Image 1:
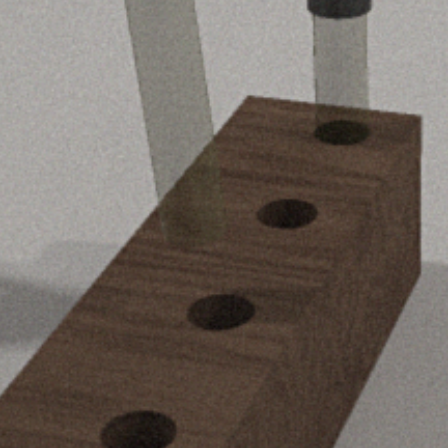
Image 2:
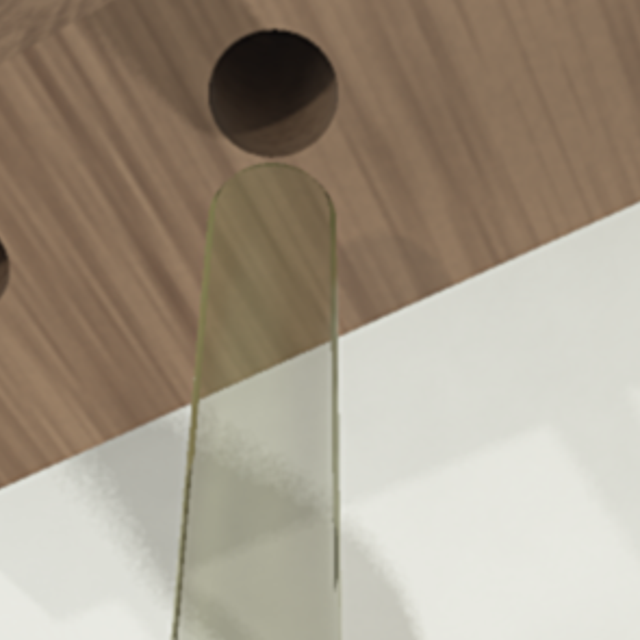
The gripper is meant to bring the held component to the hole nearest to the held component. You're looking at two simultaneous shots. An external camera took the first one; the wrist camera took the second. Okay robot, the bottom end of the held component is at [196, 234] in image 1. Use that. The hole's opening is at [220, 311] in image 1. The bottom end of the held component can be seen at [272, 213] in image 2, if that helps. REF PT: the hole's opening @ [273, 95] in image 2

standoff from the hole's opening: 10.6 mm
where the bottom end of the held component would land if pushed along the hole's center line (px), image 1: [201, 301]
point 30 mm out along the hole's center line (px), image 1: [207, 112]
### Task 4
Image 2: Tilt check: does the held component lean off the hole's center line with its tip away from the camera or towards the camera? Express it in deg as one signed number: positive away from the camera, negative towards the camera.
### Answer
-8
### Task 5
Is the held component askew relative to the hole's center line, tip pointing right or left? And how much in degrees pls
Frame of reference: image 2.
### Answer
0°
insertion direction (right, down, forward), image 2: [0.03, -0.66, 0.75]
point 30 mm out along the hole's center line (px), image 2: [267, 306]
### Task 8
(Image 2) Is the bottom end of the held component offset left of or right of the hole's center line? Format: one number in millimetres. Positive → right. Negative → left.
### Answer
+0.2
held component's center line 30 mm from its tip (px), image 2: [260, 534]
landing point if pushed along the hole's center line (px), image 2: [274, 148]
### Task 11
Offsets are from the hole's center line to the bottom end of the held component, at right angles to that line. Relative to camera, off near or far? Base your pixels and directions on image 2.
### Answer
Far
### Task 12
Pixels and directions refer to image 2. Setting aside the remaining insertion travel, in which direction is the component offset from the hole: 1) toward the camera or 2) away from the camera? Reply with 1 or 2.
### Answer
2
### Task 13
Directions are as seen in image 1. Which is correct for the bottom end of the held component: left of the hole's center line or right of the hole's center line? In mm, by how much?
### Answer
left, 2.6 mm
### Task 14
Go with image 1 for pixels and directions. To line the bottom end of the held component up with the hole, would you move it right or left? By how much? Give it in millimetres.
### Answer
right, 2.6 mm
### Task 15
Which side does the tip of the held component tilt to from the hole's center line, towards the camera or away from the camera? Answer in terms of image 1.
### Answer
towards
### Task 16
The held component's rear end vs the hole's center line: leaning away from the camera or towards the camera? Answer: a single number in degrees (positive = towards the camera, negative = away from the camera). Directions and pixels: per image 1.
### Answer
-6
